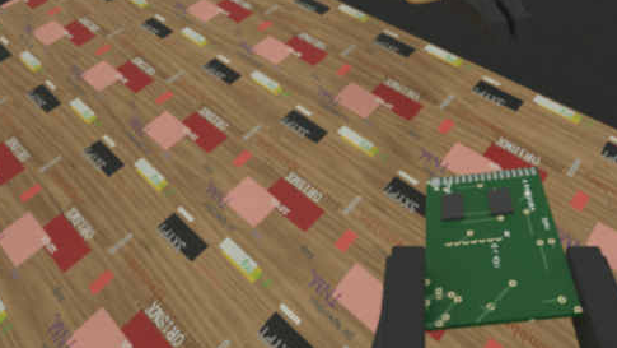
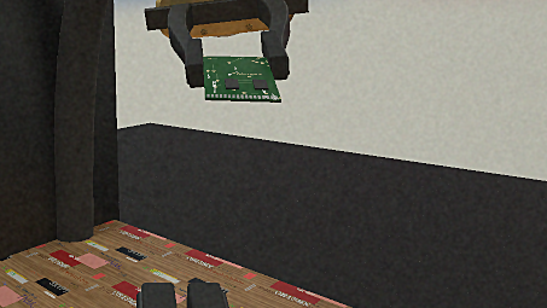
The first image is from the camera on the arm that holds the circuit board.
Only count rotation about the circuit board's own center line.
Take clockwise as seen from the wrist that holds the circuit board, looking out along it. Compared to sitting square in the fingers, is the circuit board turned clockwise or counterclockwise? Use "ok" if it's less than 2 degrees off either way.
Counterclockwise
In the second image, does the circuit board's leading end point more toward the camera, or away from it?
Toward
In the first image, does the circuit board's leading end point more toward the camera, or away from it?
Away
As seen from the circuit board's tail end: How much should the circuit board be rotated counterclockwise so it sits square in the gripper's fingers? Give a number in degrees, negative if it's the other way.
-8
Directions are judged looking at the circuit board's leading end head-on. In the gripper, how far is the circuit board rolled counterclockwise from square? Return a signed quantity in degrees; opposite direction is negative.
-8
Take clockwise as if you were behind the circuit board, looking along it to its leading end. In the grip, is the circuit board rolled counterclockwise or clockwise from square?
Counterclockwise
